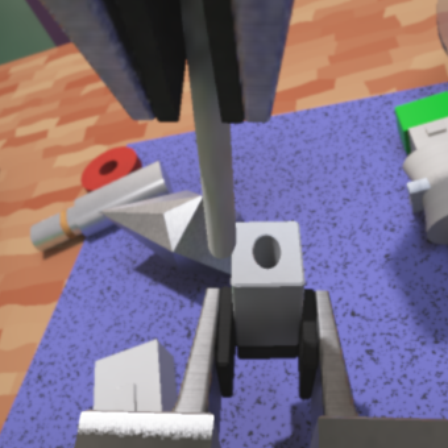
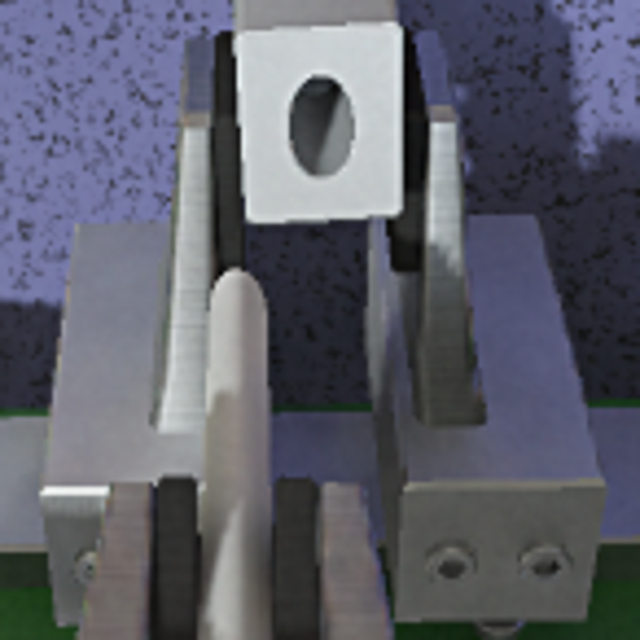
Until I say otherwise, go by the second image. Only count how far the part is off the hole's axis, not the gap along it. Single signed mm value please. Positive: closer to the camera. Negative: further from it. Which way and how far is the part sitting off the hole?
-9.0
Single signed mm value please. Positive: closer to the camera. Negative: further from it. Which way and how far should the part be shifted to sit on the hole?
9.0
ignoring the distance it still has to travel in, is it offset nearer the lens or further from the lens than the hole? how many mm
further from the lens, 9.0 mm
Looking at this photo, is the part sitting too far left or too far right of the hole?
It's sitting too far left.
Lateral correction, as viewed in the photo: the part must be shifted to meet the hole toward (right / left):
Right
